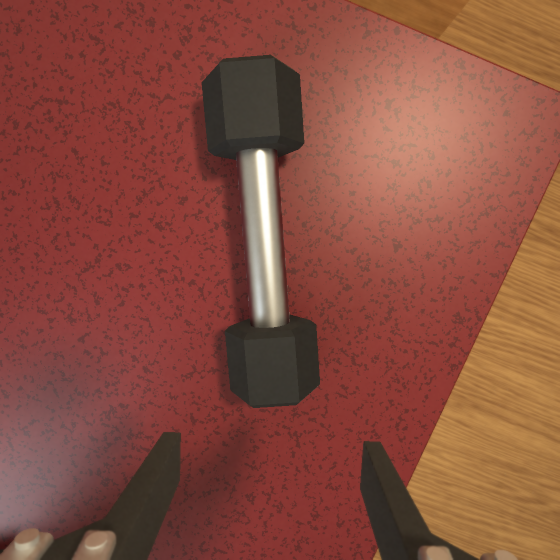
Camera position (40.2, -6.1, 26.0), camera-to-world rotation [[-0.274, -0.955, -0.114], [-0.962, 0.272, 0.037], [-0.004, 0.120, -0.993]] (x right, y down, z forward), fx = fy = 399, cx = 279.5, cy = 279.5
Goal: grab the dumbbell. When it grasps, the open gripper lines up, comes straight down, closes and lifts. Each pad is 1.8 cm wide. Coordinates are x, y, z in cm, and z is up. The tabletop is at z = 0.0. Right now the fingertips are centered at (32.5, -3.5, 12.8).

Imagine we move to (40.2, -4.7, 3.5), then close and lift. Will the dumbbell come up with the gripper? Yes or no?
No
